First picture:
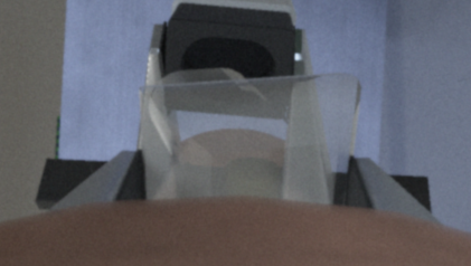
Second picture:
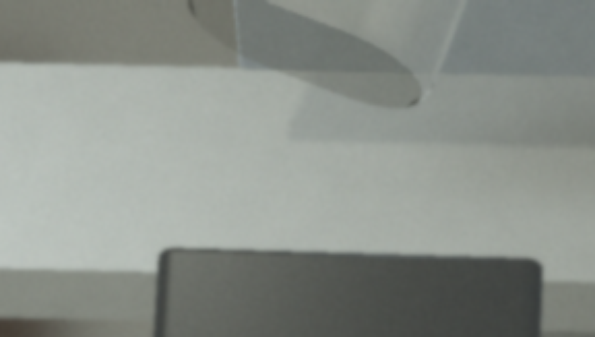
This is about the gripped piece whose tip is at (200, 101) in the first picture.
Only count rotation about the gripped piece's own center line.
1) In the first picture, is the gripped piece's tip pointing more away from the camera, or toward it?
away
